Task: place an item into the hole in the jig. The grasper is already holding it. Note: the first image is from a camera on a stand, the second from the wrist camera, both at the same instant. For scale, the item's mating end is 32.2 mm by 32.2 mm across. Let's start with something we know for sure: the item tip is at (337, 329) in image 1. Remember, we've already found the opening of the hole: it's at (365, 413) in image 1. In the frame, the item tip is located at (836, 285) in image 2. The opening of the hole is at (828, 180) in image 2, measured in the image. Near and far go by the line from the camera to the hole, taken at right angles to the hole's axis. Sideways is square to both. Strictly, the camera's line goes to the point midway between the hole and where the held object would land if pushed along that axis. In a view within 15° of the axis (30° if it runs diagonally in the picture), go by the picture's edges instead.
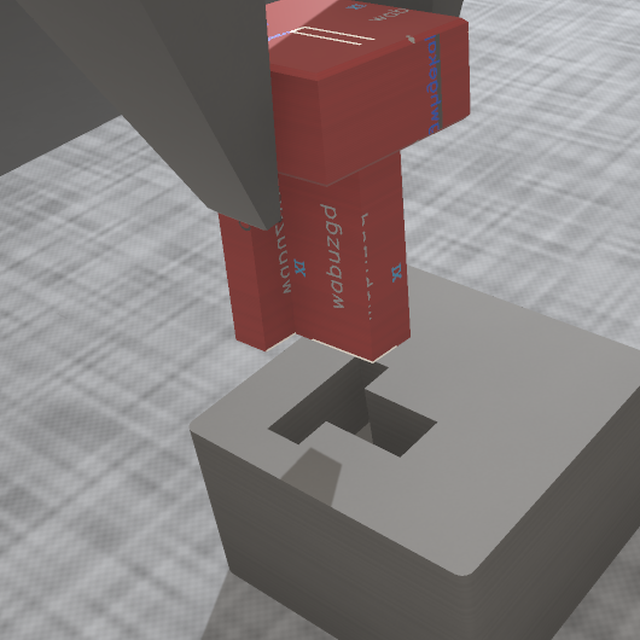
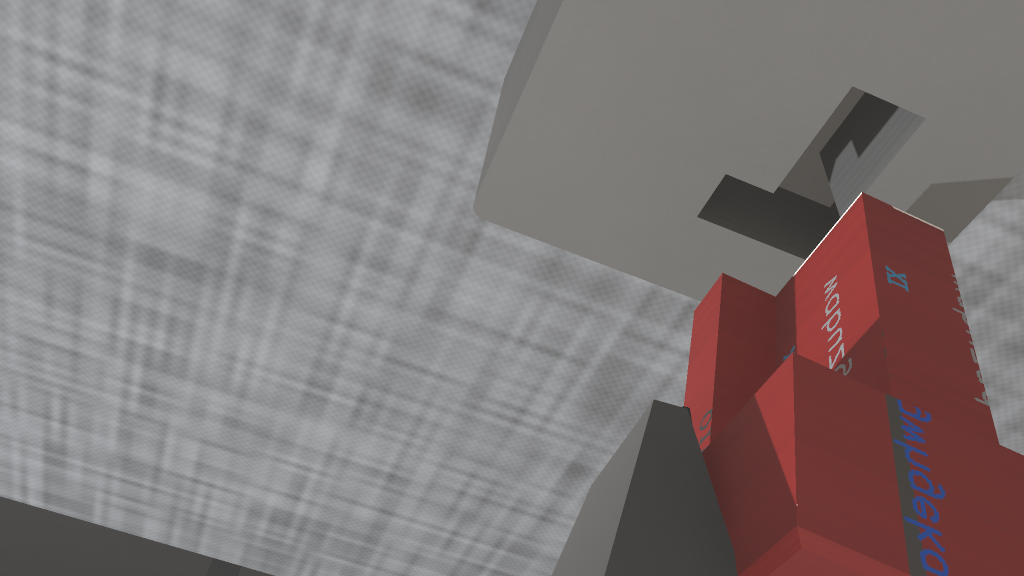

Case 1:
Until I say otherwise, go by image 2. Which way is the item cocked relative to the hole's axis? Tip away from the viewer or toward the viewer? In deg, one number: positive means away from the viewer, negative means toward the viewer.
3.9

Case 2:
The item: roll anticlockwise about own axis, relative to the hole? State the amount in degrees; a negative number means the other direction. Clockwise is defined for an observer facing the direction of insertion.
1.1

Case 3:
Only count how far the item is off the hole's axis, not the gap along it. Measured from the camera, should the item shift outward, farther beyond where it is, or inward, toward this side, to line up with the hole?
Inward

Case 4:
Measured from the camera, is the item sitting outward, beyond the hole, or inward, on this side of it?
Outward

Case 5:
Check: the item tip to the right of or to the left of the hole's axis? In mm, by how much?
left, 4 mm

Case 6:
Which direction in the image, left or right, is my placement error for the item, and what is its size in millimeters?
Left, 4 mm

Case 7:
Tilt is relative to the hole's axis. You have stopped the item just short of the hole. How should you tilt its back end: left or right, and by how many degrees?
Right, 6.4°

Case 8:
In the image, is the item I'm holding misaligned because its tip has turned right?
Yes
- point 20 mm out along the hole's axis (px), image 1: (354, 347)
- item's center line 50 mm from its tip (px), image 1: (318, 120)
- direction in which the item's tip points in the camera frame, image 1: [0.03, 0.88, 0.47]
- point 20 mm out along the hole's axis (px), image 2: (851, 251)
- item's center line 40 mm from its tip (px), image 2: (854, 492)
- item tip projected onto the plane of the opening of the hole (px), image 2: (812, 200)
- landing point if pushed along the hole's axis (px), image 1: (350, 406)
